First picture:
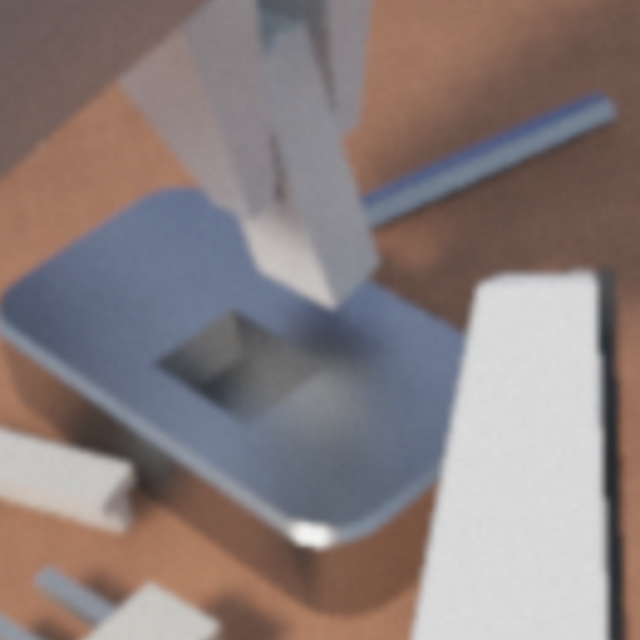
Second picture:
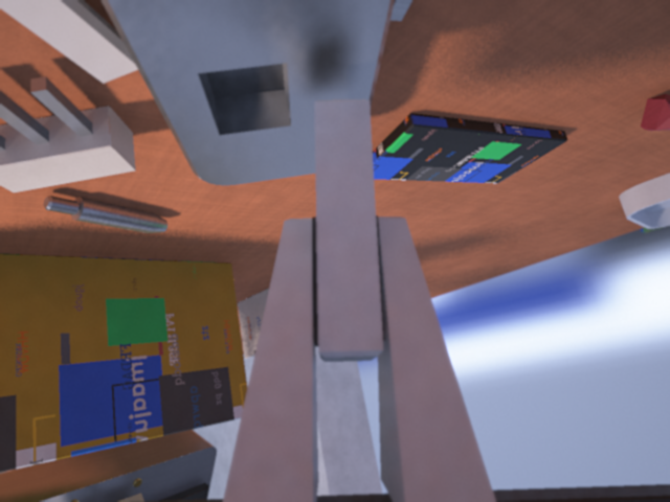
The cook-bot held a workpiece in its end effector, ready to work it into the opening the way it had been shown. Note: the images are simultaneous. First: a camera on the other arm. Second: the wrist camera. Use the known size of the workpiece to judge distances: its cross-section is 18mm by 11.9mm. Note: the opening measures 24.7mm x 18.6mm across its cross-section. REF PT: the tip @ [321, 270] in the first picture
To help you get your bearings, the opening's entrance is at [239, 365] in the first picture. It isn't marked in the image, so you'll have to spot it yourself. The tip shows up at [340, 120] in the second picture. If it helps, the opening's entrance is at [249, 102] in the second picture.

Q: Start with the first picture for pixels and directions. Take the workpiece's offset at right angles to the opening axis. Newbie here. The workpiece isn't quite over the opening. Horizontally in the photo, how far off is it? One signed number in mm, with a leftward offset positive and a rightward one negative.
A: -16.7 mm

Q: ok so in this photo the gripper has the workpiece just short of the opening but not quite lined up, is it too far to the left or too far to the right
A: too far to the right

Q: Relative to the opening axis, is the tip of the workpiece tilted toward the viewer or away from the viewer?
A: away

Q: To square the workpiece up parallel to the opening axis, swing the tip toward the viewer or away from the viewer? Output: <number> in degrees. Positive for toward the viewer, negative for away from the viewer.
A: 5
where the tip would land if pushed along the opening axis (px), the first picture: [326, 304]
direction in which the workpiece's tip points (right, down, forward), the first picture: [0.14, 0.63, 0.76]

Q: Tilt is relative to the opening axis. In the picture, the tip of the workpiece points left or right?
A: right

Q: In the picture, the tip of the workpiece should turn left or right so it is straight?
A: left
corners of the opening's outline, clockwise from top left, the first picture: [152, 364], [232, 307], [328, 366], [246, 426]
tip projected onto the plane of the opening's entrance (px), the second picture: [335, 92]

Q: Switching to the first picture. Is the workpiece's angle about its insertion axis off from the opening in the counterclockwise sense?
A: Yes.

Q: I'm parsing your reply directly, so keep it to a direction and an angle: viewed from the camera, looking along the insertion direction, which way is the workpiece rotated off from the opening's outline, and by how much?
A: counterclockwise 3°

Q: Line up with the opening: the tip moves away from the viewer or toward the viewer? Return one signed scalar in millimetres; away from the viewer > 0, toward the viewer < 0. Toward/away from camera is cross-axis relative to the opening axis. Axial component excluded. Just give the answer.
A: -11.5

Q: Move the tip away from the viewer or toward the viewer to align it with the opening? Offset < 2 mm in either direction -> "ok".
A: toward
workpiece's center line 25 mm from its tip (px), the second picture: [344, 220]
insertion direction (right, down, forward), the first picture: [0.04, 0.73, 0.69]
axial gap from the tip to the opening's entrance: 7.5 mm
